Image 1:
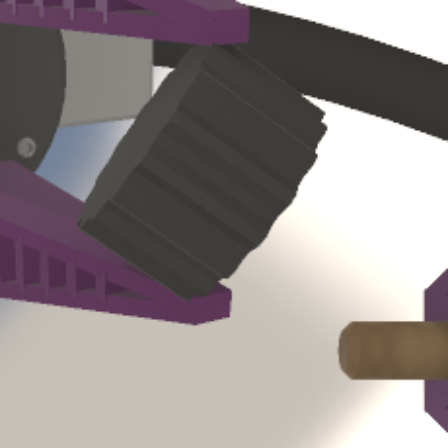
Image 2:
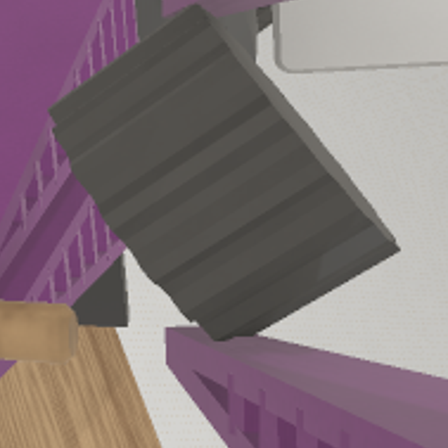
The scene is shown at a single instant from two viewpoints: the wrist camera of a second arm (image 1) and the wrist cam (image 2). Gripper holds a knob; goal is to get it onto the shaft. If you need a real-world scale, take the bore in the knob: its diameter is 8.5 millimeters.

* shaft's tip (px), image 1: (343, 350)
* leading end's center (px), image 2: (141, 220)
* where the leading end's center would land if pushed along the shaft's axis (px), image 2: (40, 218)
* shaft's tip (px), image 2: (73, 334)
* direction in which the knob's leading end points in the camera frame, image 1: [0.83, 0.53, 0.16]
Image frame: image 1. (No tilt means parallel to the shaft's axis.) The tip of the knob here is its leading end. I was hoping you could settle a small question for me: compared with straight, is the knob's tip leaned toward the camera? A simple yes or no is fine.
No
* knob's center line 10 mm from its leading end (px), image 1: (195, 169)
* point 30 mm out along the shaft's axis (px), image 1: (130, 350)
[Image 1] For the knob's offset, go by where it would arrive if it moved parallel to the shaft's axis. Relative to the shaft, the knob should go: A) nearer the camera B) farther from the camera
A
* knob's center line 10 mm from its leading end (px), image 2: (216, 171)
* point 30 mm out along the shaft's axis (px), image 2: (324, 351)
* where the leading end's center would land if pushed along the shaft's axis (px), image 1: (327, 205)
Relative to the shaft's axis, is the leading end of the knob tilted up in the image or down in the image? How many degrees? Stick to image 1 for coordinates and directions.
33° down
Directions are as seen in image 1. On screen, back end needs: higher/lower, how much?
Lower, 33°
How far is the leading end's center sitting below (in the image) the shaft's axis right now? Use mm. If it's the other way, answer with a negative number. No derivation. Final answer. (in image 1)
-21
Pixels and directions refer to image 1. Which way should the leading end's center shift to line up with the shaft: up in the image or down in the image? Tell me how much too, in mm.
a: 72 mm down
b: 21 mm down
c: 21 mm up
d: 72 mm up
b
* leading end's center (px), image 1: (248, 206)
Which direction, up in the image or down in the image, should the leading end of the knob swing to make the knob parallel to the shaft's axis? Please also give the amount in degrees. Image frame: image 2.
35° up
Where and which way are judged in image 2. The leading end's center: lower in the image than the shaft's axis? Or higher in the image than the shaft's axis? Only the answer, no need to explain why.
higher
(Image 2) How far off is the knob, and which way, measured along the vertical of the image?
15 mm toward the top
